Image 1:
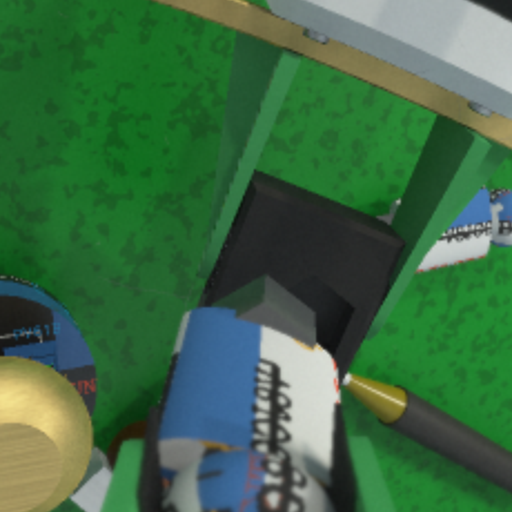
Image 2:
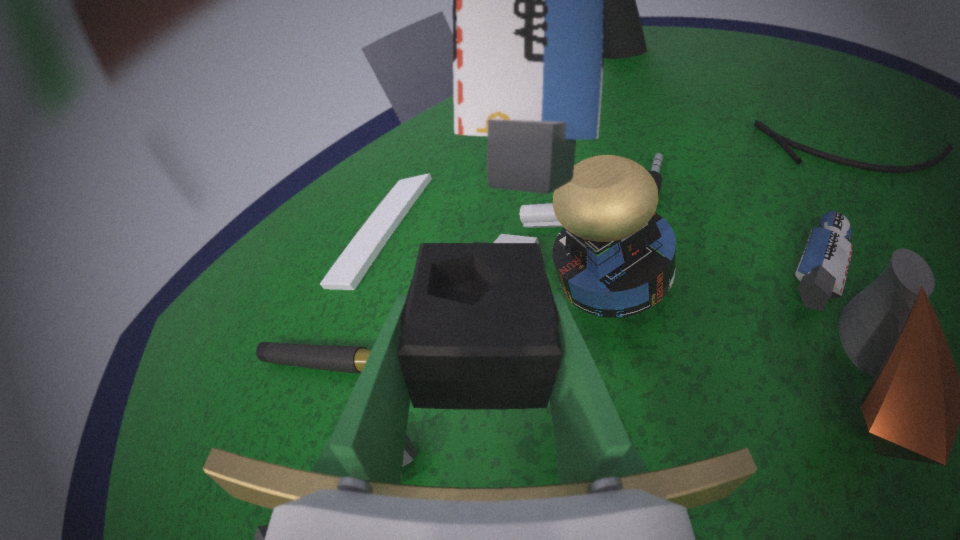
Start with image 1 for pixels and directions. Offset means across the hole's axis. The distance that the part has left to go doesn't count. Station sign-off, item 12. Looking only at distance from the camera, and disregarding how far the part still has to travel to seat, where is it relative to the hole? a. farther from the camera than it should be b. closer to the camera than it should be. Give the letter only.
b
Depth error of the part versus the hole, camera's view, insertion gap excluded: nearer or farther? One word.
nearer
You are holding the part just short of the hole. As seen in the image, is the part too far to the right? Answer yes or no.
No
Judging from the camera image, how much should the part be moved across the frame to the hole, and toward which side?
8.9 mm toward the right
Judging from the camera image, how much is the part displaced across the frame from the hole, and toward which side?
8.9 mm toward the left
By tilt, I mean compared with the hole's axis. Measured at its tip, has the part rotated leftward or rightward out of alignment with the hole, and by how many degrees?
Rightward, 5°
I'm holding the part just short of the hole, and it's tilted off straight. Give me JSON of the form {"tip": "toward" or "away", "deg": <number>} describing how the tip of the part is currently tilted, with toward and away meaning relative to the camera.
{"tip": "toward", "deg": 8}
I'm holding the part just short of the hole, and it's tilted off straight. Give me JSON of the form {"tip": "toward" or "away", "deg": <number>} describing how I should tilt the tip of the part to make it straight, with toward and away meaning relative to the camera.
{"tip": "away", "deg": 8}
